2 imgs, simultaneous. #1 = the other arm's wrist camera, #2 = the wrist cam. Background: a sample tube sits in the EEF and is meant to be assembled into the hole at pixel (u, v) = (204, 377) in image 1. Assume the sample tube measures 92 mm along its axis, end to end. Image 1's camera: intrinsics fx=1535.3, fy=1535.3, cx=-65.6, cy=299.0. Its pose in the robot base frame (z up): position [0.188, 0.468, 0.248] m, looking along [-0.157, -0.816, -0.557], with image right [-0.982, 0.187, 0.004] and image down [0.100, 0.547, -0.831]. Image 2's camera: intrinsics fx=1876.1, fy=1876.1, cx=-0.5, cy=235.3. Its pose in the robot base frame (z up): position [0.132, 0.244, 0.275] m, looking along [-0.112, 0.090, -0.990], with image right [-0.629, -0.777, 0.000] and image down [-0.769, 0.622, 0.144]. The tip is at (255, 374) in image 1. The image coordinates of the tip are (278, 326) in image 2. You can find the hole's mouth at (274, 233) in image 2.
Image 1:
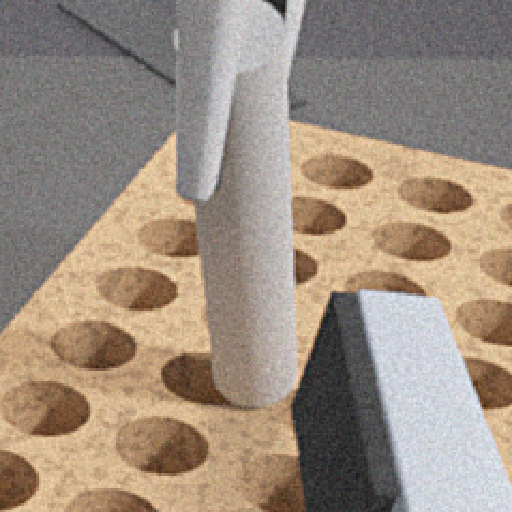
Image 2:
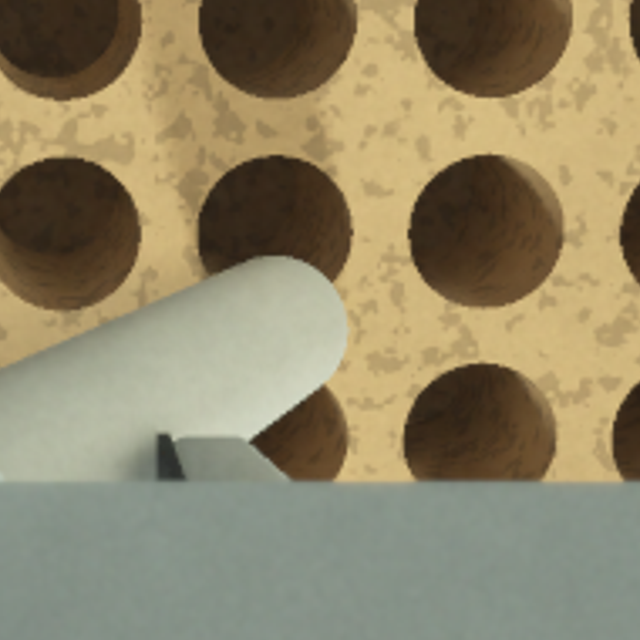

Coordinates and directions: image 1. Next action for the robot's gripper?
Tilt the sample tube's rear end 7° to the right and 22° away from the viewer, pivoting on its tip. Move the sample tube 9.5 mm to the left and 2.4 mm away from the viewer. Then slide it straight in.
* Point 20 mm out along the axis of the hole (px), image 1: (215, 293)
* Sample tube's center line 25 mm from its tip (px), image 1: (249, 300)
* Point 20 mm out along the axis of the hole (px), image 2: (303, 261)
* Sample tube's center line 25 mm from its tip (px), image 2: (212, 364)
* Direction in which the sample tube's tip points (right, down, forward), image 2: [0.40, -0.11, 0.91]
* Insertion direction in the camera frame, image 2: [0.00, -0.14, 0.99]
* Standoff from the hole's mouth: 4.3 mm
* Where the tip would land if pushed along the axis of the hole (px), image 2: (273, 318)
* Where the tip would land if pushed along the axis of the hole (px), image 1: (252, 392)
